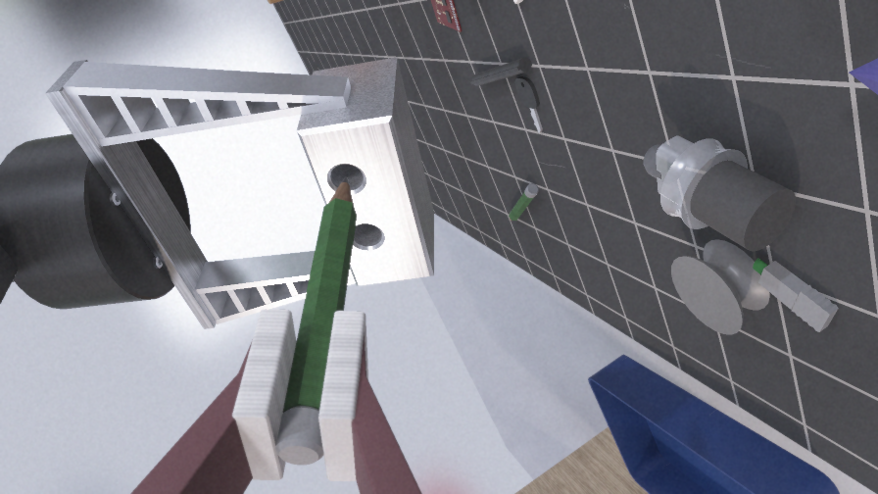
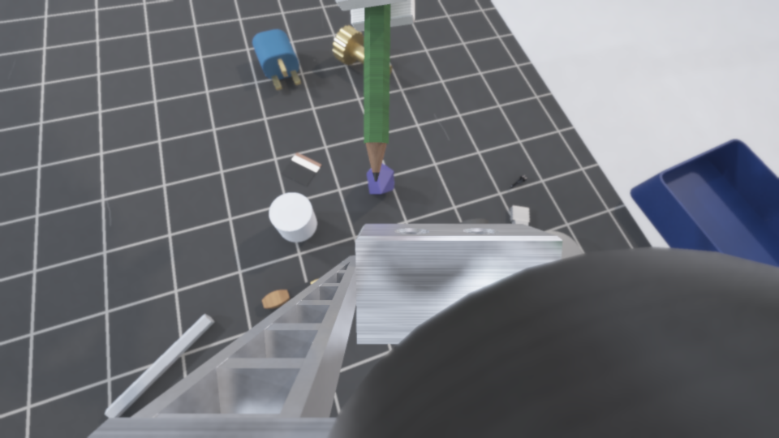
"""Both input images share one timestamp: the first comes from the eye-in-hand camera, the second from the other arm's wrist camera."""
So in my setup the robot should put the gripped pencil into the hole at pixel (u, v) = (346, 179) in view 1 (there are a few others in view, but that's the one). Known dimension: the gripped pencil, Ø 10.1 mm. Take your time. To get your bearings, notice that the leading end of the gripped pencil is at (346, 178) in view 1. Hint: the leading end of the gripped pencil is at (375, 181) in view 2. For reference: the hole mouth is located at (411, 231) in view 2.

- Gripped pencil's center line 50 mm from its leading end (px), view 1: (325, 299)
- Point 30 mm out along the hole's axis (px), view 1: (337, 237)
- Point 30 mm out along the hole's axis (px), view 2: (412, 155)
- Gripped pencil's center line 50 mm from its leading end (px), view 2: (377, 53)
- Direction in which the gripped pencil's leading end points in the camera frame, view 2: [-0.01, 0.99, 0.14]
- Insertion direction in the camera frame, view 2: [0.00, 0.99, 0.13]
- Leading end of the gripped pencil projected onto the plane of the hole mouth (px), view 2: (376, 228)
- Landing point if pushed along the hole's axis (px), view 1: (351, 142)
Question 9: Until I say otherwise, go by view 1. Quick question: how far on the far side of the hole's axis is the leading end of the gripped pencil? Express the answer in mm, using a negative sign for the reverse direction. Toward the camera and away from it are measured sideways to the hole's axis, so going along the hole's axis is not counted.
-15.8
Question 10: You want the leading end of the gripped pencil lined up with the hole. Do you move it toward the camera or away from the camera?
Away
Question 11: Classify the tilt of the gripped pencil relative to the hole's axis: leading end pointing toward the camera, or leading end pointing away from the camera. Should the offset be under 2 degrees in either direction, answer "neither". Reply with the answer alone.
neither
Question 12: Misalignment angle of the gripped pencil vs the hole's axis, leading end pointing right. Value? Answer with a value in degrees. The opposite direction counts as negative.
0
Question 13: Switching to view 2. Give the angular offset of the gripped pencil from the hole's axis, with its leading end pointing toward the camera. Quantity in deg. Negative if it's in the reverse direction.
-1
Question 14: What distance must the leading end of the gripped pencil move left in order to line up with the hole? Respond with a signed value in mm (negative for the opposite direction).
-14.8
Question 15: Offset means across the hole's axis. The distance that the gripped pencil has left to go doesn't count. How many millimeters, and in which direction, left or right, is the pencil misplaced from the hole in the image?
14.8 mm, left
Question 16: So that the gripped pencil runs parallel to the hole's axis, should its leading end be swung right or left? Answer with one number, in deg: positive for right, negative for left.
1
